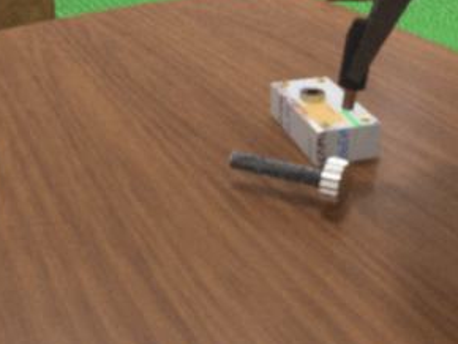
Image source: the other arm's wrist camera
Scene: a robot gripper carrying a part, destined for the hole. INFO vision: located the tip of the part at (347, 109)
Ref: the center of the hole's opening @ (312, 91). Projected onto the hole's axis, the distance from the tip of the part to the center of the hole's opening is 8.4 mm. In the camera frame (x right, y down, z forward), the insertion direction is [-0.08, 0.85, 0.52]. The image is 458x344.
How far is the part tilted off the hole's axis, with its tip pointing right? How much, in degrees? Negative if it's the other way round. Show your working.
Tip at (347, 109)
30 mm back along its center line: (359, 42)
If it were straight, that would be at (351, 41)
The difference has a component of 8.5 px right
At about 2.48 px/mm, that's 8.5 / 2.48 = 3.4 mm
Its top leans asin(3.4 / 30) = 7° that way, so its tip points left
Final answer: -7

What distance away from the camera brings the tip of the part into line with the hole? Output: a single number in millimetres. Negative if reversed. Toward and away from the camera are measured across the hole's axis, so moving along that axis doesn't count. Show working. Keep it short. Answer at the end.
Tip at (347, 109), hole at (312, 91)
Gap along the axis ≈ 8.4 mm
Pushed straight in, it lands at (346, 127)
Its miss has a component of 34.3 px toward the camera
Scale that way ≈ 0.84 px/mm
Offset = 34.3 / 0.84 = 40.8 mm
Final answer: 40.8
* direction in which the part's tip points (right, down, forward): [-0.19, 0.84, 0.51]
